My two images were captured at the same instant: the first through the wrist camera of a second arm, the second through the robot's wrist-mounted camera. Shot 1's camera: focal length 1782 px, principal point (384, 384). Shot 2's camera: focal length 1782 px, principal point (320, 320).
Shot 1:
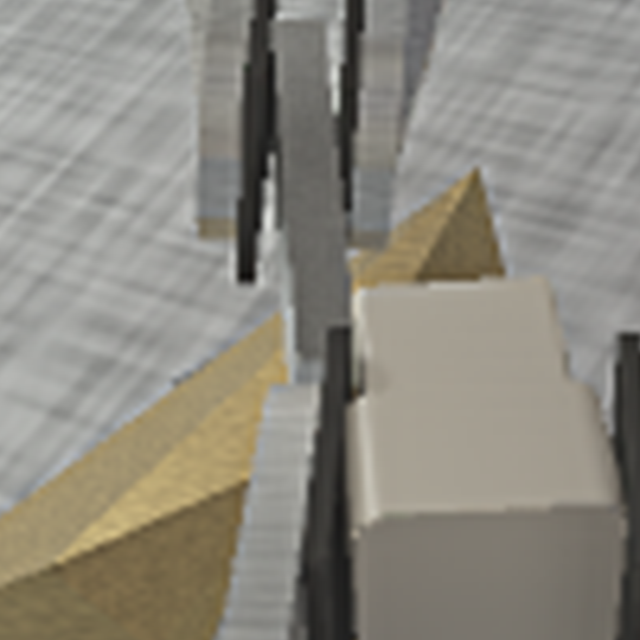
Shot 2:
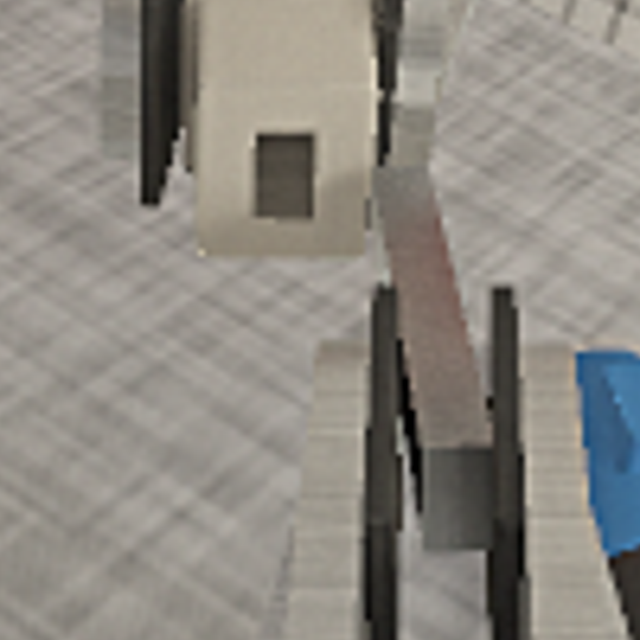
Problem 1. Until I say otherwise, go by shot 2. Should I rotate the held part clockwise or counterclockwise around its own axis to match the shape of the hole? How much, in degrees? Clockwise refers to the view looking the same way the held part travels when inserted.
Clockwise, 6 degrees

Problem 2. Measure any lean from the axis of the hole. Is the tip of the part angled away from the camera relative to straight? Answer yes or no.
yes

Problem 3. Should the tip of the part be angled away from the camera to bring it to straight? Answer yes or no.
no

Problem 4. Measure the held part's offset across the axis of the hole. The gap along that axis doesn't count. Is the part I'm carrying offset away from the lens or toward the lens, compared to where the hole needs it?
It's offset away from the lens.

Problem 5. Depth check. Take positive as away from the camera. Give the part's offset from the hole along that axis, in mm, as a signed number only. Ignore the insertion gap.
+3.9
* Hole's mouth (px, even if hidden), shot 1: (452, 373)
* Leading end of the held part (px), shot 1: (324, 395)
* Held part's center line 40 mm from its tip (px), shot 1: (295, 63)
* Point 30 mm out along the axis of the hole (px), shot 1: (419, 157)
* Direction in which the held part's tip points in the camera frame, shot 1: [0.09, 0.78, -0.62]
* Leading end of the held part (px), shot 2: (400, 212)
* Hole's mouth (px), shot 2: (284, 176)
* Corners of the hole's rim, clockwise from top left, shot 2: (255, 131), (318, 132), (312, 220), (251, 218)
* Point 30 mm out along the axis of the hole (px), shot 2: (292, 422)
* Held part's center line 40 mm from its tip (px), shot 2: (457, 491)
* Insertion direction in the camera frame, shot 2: [-0.04, -0.66, 0.75]
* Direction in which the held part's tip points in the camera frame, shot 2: [-0.06, -0.53, 0.85]
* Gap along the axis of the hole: 1.3 mm
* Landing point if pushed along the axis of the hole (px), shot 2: (399, 203)
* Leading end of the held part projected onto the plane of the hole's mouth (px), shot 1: (325, 406)
